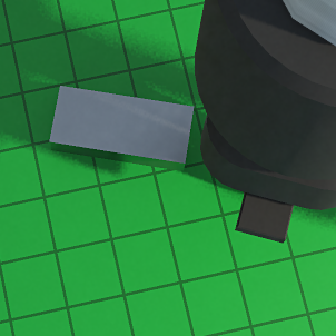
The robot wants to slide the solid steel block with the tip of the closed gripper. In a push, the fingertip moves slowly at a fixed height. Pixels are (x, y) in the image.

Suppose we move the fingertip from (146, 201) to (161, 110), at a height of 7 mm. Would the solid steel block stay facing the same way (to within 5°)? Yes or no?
No

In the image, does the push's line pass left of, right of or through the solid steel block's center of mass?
Right of it

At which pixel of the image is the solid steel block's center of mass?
(121, 128)

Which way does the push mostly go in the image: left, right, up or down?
up
